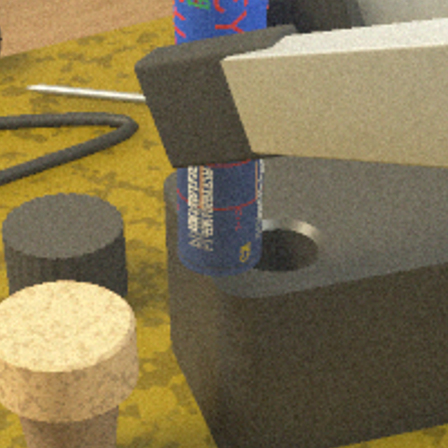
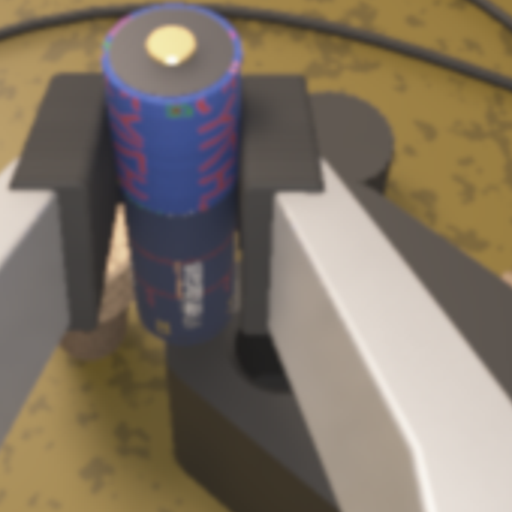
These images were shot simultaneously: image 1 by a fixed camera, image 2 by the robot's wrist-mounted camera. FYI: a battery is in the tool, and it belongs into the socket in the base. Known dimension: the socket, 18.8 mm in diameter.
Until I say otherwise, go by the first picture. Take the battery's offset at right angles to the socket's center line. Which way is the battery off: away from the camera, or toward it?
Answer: toward

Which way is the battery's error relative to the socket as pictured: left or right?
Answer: Left
